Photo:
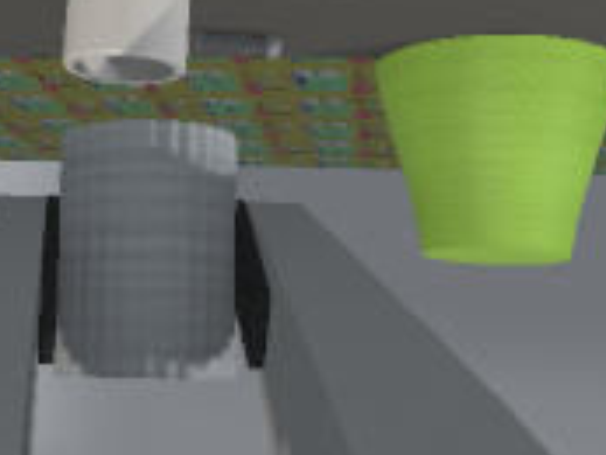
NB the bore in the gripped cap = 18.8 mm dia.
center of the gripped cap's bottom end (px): [148, 138]
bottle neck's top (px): [123, 69]
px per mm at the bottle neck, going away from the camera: 1.9
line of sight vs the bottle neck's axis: 75°
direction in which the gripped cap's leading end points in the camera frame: [0.02, -0.98, 0.20]
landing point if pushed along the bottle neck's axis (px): [152, 71]
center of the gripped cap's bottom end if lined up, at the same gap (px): [119, 136]
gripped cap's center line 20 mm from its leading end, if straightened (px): [138, 286]
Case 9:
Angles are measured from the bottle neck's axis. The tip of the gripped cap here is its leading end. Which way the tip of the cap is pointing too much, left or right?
It points too much to the left.
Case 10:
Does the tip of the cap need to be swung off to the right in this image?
Yes.
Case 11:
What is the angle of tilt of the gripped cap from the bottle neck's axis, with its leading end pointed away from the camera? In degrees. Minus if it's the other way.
0
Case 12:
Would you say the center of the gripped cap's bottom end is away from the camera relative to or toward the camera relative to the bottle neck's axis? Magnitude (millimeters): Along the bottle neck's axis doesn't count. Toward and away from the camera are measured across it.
0.1 mm away
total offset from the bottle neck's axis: 3.9 mm
